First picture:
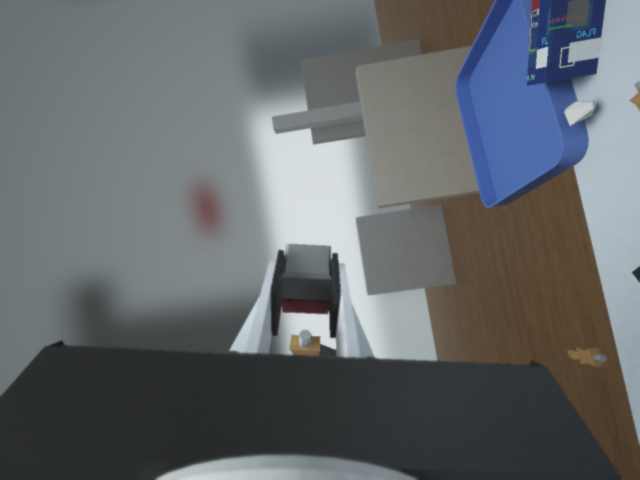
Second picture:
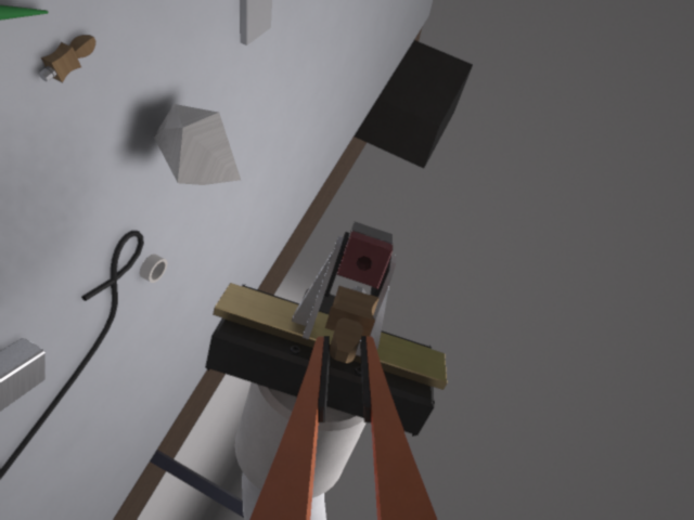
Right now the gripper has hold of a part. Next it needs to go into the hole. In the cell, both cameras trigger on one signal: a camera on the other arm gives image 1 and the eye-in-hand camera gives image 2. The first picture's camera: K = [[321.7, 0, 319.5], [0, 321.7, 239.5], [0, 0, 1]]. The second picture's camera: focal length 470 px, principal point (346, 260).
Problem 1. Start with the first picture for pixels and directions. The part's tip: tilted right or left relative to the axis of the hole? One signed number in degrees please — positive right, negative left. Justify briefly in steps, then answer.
Tip at (305, 334)
10 mm back along its center line: (305, 345)
If it were straight, that would be at (304, 345)
The difference has a component of 0.9 px right
At about 1.9 px/mm, that's 0.9 / 1.9 = 0.5 mm
Its rear end leans asin(0.5 / 10) = 3° that way, so its tip points left
Answer: -3
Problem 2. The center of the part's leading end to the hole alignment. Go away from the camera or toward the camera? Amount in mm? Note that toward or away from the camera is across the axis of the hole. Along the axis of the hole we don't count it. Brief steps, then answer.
The first picture: tip at (305, 334), hole at (305, 296)
The second picture: tip at (357, 293), hole at (364, 263)
Let g be the gap along the axis, d the offset away from the first picture's camera, and s the offset to the right in the first picture
s ≈ 0.7 mm
In the first picture it looks 18.9 mm out along the axis: 0.64 g - 0.77 d = 18.9
In the second picture it looks 11.8 mm out along the axis: 0.39 g - 0.9 d - 0.18 s = 11.8
Solving: g = 28.4 mm, d = -0.9 mm
Answer: 0.9 mm away
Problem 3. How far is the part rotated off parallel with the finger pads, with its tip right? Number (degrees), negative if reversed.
-8
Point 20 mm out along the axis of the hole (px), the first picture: (304, 322)
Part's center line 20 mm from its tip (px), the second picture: (351, 317)
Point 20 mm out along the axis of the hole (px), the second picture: (361, 282)
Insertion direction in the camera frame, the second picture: [0.09, -0.38, 0.92]
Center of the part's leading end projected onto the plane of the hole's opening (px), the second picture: (362, 265)
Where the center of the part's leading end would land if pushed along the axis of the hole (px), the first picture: (307, 298)
